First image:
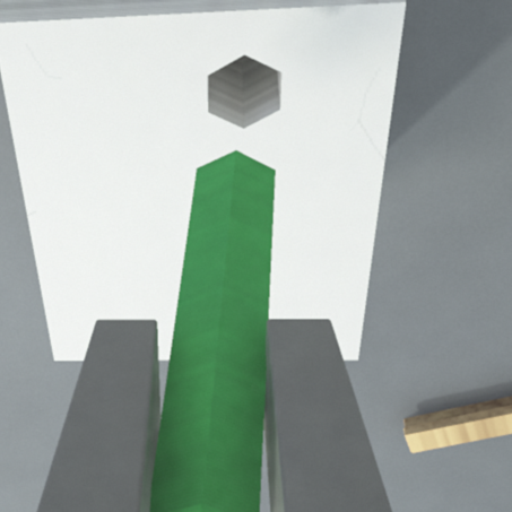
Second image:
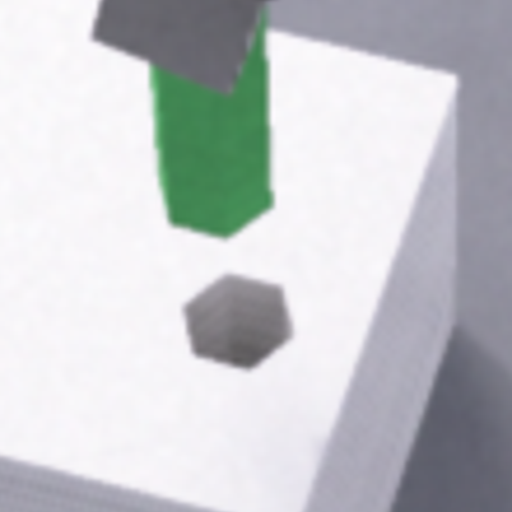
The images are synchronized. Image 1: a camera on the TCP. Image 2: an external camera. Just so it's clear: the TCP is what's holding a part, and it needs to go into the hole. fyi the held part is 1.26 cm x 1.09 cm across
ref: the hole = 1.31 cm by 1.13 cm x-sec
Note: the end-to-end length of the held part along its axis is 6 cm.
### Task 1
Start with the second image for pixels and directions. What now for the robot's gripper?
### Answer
Swing the part's rear end 4° closer to the camera, pivoting on its tip. Shift the part 1.2 mm right and 2.1 mm closer to the camera. Then push it straight in.
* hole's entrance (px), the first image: (244, 92)
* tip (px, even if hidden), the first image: (235, 184)
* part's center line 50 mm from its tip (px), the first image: (209, 466)
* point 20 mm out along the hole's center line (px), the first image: (246, 168)
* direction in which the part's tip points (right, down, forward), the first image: [0.16, -0.71, 0.69]
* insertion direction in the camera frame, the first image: [0.09, -0.71, 0.70]
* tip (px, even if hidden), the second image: (215, 197)
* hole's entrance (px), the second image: (238, 320)
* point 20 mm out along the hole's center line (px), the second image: (229, 219)
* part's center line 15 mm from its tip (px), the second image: (210, 106)
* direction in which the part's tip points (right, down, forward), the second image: [-0.07, 0.57, 0.82]
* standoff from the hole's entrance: 21.1 mm
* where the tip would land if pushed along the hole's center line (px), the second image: (225, 305)
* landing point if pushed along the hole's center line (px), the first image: (234, 104)
